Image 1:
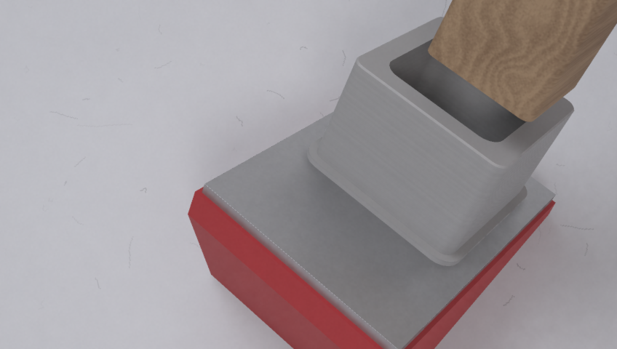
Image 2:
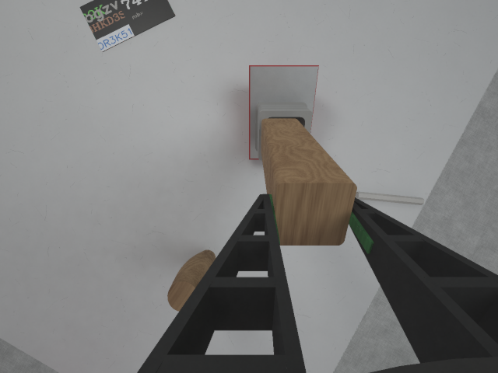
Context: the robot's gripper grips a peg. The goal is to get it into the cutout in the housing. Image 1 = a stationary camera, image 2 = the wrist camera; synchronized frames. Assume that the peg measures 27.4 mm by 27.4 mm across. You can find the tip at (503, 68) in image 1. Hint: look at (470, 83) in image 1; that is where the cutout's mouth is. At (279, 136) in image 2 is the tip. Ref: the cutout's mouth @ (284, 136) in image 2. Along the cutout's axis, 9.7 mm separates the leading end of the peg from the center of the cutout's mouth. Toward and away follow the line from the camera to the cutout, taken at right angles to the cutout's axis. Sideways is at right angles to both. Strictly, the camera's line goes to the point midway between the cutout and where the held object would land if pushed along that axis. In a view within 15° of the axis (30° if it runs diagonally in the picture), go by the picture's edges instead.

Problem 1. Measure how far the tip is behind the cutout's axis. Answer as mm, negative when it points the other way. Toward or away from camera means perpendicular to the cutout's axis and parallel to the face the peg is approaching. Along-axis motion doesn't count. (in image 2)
-5.0
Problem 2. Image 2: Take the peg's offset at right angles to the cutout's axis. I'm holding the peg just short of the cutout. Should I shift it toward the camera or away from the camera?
I should shift it away from the camera.
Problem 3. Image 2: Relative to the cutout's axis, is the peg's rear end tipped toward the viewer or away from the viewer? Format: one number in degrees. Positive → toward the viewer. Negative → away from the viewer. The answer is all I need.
0
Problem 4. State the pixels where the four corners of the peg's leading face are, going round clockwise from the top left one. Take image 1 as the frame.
(423, 50), (481, 19), (578, 84), (528, 124)
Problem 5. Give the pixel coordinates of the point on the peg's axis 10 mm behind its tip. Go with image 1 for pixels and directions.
(524, 31)
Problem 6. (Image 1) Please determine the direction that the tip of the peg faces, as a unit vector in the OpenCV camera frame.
[-0.31, 0.71, 0.64]
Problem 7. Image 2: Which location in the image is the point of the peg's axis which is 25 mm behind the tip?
(283, 146)
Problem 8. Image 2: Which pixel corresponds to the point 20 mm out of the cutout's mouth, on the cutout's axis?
(288, 144)
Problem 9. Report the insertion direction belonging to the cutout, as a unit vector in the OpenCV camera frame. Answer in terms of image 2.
[0.00, -0.46, 0.89]
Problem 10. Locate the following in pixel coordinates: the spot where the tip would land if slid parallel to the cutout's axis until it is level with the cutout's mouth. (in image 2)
(277, 133)
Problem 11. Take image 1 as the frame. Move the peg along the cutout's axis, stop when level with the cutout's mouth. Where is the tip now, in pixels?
(484, 101)
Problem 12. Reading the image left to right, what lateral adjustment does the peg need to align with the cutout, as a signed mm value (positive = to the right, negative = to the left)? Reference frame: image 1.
-4.8 mm
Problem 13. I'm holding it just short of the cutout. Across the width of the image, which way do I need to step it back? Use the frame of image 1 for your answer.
To the left.
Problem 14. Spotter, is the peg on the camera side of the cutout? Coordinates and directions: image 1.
Yes
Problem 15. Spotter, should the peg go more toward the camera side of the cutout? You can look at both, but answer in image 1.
No
